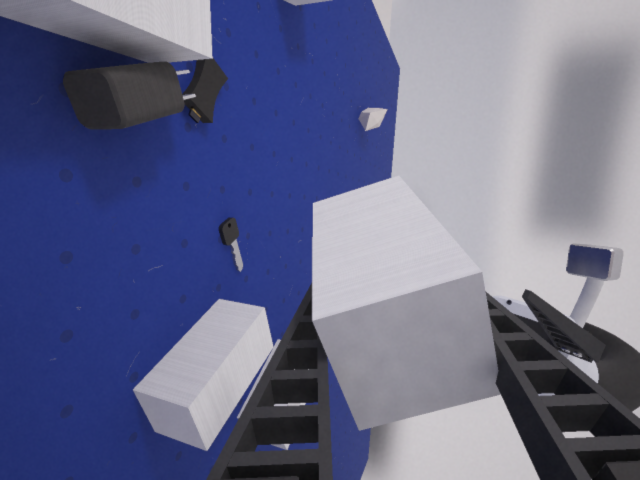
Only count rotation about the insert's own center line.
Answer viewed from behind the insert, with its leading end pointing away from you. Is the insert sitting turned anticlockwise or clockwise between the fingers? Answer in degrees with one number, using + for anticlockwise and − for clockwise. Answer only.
+17
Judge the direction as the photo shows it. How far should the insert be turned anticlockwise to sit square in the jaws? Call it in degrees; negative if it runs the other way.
-17
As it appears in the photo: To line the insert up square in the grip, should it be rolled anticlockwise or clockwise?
Clockwise
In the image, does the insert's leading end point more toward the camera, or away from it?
Away
